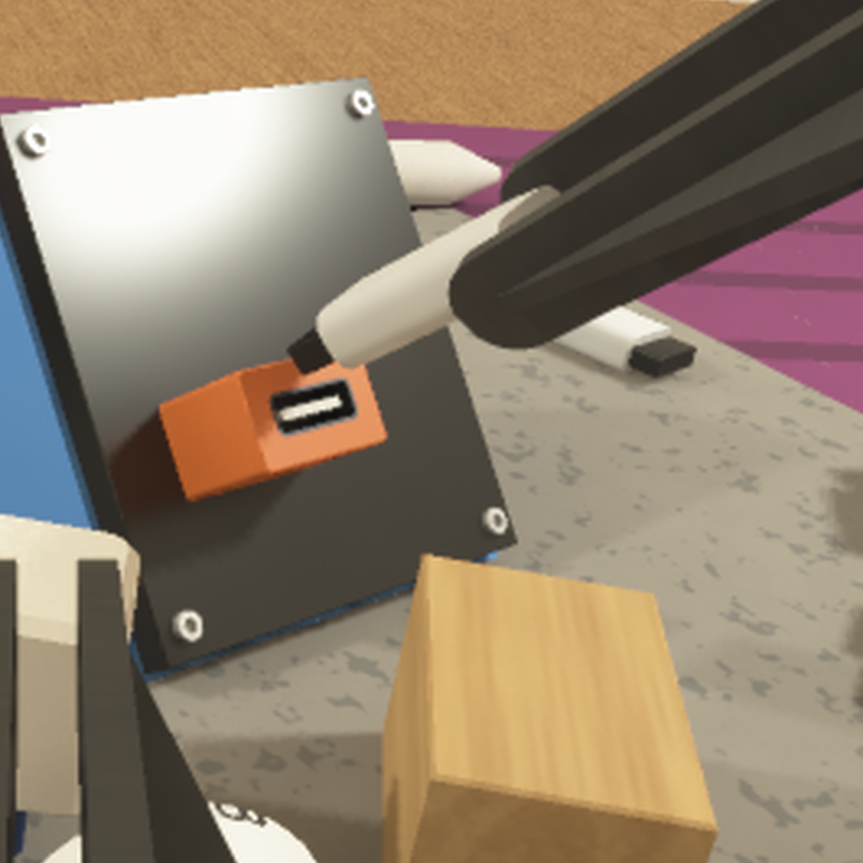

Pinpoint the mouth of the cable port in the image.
(314, 406)
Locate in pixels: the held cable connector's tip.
(322, 341)
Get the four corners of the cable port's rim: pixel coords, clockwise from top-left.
(270, 398), (345, 379), (356, 414), (282, 434)
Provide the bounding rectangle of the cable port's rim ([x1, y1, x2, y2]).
[270, 379, 356, 434]
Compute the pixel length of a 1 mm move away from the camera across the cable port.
4.5
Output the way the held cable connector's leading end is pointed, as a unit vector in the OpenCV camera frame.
[-0.55, 0.26, 0.79]
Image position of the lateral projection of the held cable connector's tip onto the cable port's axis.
(336, 398)
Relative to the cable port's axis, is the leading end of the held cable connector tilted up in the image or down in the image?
Down
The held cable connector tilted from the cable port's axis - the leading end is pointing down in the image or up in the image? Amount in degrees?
Down, 2.6°
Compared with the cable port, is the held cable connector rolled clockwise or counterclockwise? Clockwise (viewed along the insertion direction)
Counterclockwise
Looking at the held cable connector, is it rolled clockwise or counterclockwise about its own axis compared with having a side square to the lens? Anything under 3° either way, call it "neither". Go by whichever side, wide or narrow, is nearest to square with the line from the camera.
Counterclockwise
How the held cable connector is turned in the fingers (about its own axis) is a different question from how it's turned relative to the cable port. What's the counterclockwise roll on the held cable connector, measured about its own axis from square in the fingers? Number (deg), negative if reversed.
-15.5
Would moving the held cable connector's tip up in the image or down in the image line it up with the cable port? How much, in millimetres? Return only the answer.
Down, 9.1 mm
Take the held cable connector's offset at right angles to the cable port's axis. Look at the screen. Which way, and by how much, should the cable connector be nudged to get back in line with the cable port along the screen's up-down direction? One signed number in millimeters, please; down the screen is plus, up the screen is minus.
+9.1 mm
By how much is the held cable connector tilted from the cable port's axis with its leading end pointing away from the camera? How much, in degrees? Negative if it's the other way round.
-1.5
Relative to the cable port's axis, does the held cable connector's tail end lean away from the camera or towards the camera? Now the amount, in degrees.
Away, 1.5°
